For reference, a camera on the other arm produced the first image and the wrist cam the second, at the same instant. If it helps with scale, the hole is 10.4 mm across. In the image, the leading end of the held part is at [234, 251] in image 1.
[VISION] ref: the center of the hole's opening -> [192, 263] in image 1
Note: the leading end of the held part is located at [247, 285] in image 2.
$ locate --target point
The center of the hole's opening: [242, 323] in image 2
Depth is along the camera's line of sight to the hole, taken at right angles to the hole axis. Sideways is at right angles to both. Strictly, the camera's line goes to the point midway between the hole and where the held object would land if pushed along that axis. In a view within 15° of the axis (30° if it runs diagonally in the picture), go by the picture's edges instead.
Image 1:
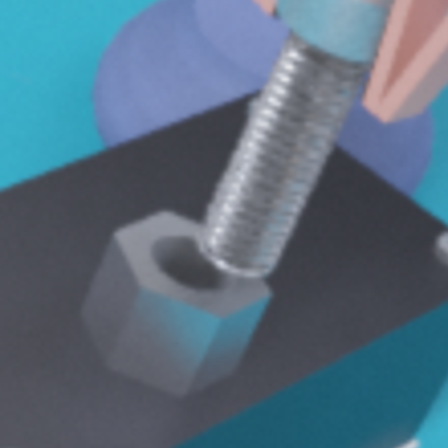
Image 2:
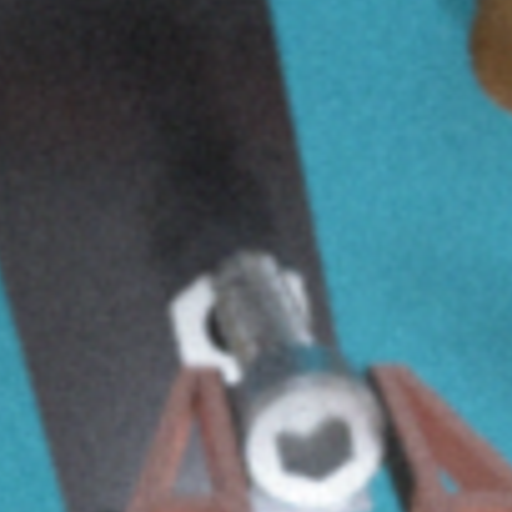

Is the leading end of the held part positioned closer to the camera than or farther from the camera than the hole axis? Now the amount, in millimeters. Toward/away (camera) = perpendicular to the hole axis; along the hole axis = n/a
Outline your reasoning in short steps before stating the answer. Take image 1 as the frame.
Image 1: leading end at [234, 251], hole at [192, 263]
Image 2: leading end at [247, 285], hole at [242, 323]
Let g be the gap along the axis, d the offset away from image 1's camera, and s the offset to the right in image 1
s ≈ 3.9 mm
In image 1 it looks 3.3 mm out along the axis: 0.84 g + 0.55 d = 3.3
In image 2 it looks -4.4 mm out along the axis: 0.45 g - 0.86 d - 0.26 s = -4.4
Solving: g = 1.0 mm, d = 4.5 mm
Answer: 4.5 mm farther
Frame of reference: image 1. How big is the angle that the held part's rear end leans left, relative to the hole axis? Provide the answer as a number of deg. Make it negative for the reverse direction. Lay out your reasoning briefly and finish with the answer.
Leading end at [234, 251]
30 mm back along its center line: [330, 47]
If it were straight, that would be at [330, 47]
The difference has a component of 0.0 px right
At about 9.13 px/mm, that's 0.0 / 9.13 = 0.0 mm
Its rear end leans asin(0.0 / 30) = 0° that way
Answer: 0
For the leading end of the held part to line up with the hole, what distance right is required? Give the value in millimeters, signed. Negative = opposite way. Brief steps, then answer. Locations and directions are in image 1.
Leading end at [234, 251], hole at [192, 263]
Gap along the axis ≈ 1.0 mm
Pushed straight in, it lands at [231, 258]
Its miss has a component of 33.3 px right
Scale that way ≈ 8.57 px/mm
Offset = 33.3 / 8.57 = 3.9 mm
Answer: -3.9
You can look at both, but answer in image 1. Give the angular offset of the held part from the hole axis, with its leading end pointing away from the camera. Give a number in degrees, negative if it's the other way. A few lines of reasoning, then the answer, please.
If it were straight, the held part would be seen about 58° from end-on
It's seen about 58° from end-on
Its rear end leans 58 - 58 = 0°
Answer: 0
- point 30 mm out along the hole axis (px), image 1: [286, 57]
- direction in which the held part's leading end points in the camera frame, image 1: [-0.23, 0.79, 0.57]
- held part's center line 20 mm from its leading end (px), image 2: [275, 353]
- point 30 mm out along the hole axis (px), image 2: [285, 437]
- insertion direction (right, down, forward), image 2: [0.01, -0.31, 0.95]
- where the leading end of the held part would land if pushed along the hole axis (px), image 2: [246, 282]
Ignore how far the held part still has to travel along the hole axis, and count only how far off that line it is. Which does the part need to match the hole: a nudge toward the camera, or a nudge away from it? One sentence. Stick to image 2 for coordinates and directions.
It needs a nudge away from the camera.
